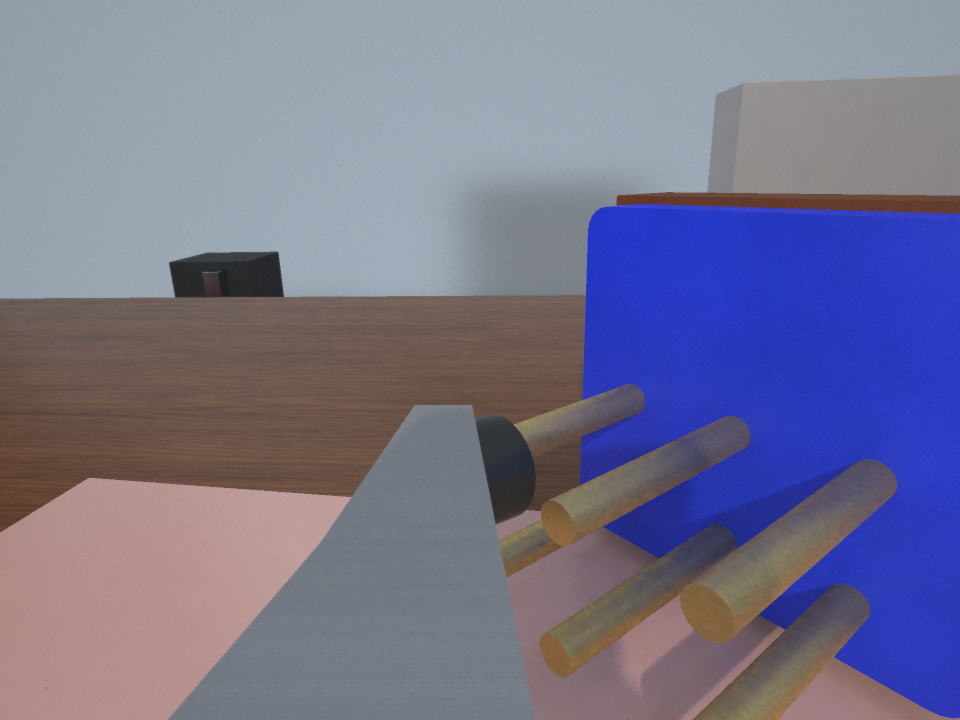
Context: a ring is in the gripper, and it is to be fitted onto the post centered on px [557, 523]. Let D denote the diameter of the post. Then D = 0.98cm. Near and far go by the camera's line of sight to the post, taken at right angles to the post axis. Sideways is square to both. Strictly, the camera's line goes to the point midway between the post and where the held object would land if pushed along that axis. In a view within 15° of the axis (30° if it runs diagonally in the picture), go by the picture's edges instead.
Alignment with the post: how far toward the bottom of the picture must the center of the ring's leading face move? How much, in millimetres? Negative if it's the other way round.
16.0
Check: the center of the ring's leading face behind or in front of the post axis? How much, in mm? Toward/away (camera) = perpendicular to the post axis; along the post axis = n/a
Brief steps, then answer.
Leading end at (499,465), post at (557,523)
Gap along the axis ≈ 1.3 mm
Pushed straight on, it lands at (503,463)
Its miss has a component of 24.4 px away from the viewer
Scale that way ≈ 2.71 px/mm
Offset = 24.4 / 2.71 = 9.0 mm
Answer: 9.0 mm behind
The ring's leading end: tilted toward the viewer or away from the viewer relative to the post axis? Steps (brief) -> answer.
If it were straight, the ring would be seen about 56° from end-on
It's seen about 51° from end-on
Its rear end leans 56 - 51 = 5° toward the viewer, so its leading end points away from the viewer
Answer: Away
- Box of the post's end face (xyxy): [540, 500, 574, 546]
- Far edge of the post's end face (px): (544,527)
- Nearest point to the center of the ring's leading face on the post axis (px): (552,525)
